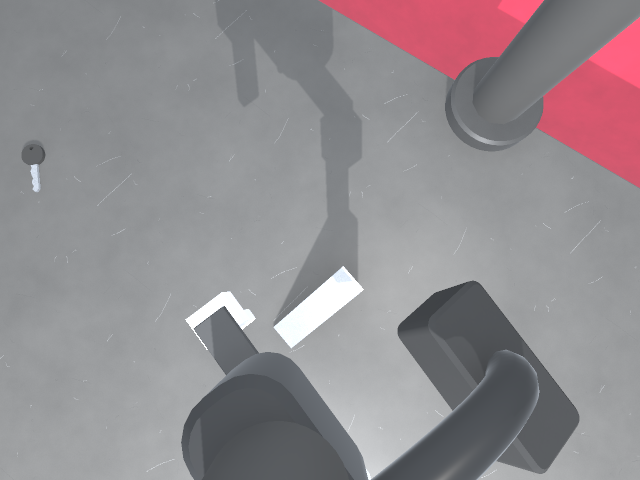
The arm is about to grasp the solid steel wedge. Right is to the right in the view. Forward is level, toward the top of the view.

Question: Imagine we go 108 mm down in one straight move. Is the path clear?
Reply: Yes
